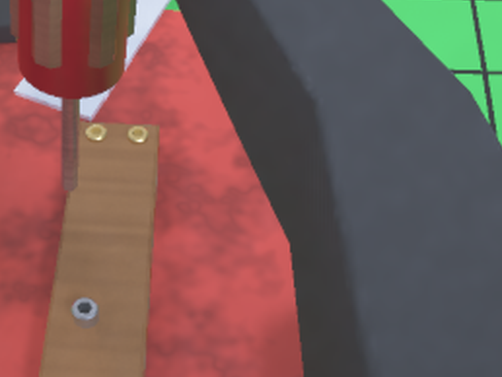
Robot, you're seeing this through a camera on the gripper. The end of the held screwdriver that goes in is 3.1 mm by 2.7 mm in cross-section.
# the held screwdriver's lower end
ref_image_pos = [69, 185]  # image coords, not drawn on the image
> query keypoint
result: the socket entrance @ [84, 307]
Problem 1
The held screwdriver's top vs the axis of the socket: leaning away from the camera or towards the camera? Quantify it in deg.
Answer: 1 degree towards
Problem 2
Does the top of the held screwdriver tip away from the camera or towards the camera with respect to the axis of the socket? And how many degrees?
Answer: 1 degree towards
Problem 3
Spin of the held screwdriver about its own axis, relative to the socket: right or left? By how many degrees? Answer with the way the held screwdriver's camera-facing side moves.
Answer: Hard to tell from this view: somewhere between 12 degrees left and 28 degrees right. A closer look or another angle would help.
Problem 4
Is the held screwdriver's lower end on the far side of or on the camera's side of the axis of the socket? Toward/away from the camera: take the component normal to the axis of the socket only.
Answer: Far side
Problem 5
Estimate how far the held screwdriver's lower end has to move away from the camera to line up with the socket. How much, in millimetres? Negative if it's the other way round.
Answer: -1.9
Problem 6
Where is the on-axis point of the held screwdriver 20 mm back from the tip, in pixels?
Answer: [70, 117]
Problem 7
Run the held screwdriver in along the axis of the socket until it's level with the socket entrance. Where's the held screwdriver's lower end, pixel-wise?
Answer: [85, 300]
